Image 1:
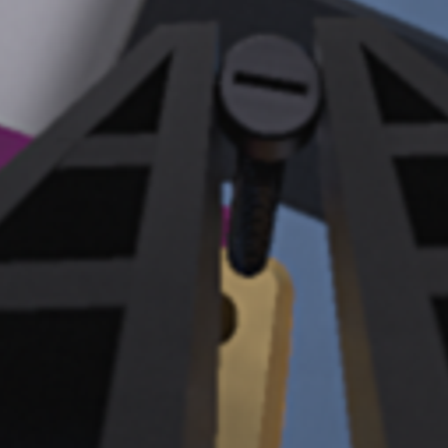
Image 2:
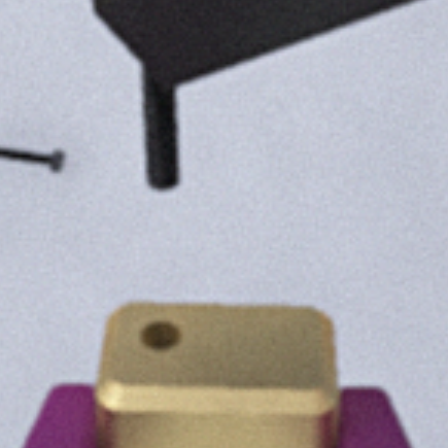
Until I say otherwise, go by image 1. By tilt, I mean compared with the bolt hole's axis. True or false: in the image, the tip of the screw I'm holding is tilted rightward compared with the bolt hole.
False
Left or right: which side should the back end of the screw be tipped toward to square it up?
Left
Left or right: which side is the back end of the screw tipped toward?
Right
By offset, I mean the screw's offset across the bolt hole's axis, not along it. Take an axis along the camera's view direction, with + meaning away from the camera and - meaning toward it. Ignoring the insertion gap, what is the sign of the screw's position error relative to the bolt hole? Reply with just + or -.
-
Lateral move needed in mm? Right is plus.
-3.4 mm
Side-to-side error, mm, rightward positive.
3.4 mm
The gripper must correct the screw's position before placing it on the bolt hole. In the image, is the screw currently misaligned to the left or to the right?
To the right
